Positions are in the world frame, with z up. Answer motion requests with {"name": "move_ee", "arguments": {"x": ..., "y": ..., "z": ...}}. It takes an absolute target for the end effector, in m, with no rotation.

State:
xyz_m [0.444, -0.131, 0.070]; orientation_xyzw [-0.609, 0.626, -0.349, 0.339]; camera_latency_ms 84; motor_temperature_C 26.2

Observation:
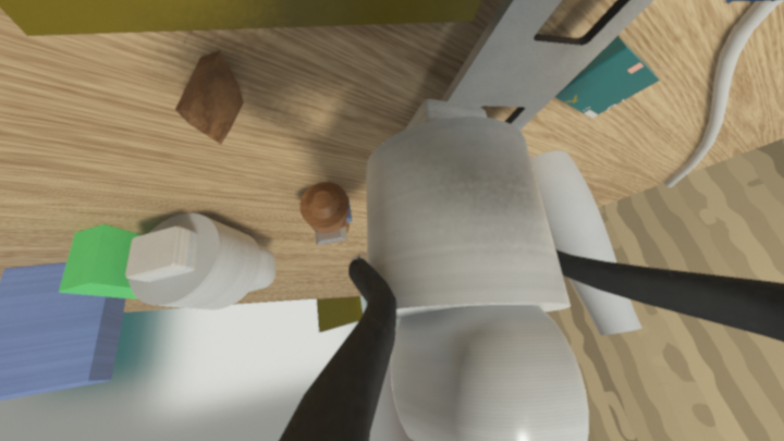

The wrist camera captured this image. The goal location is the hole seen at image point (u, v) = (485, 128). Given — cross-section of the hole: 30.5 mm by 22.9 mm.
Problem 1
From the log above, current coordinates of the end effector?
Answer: [0.444, -0.131, 0.070]
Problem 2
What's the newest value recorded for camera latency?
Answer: 84 ms
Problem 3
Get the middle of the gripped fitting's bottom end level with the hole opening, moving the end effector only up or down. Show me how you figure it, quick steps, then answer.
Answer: Now at [0.444, -0.131, 0.070]
Move by [0.000, 0.000, -0.011]
x: 0.444 + 0.000 = 0.444
y: -0.131 + 0.000 = -0.131
z: 0.070 - 0.011 = 0.059
=> {"name": "move_ee", "arguments": {"x": 0.444, "y": -0.131, "z": 0.059}}
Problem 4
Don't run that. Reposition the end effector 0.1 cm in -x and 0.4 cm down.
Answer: {"name": "move_ee", "arguments": {"x": 0.443, "y": -0.131, "z": 0.066}}
